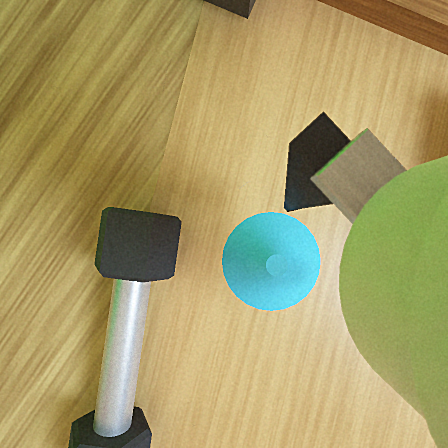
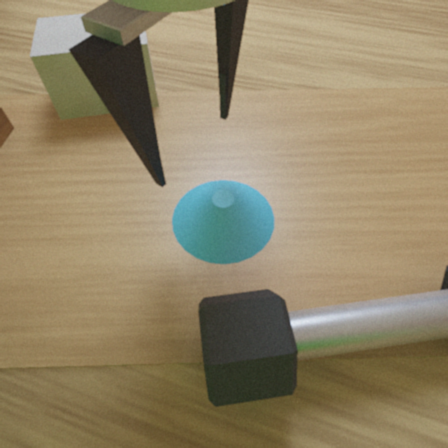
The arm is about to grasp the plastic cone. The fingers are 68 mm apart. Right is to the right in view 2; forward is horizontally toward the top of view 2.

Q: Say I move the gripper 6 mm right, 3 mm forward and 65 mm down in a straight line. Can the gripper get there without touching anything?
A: No.
